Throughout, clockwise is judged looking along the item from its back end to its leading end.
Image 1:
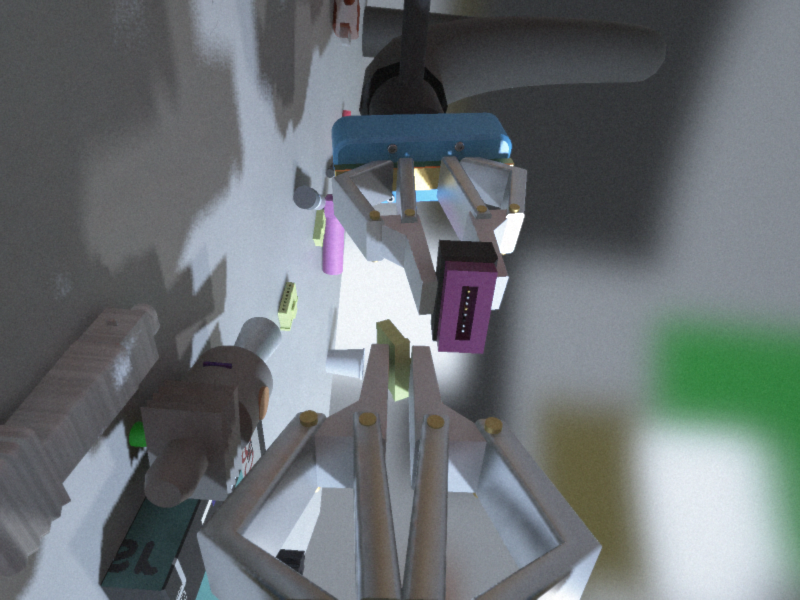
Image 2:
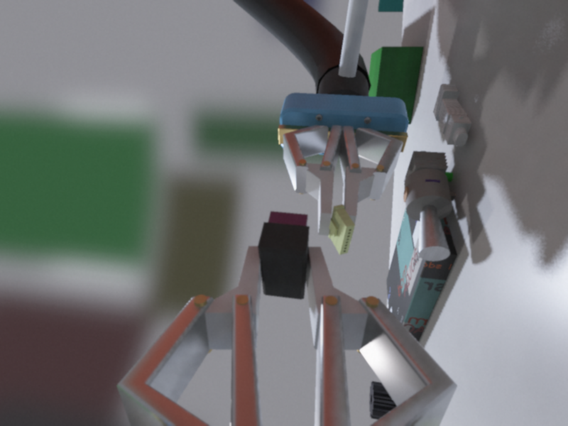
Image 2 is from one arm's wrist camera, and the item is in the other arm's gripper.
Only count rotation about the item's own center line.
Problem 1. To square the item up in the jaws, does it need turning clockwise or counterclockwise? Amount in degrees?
Clockwise, 3°

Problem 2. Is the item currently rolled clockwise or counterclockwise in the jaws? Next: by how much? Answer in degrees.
Counterclockwise, 3°
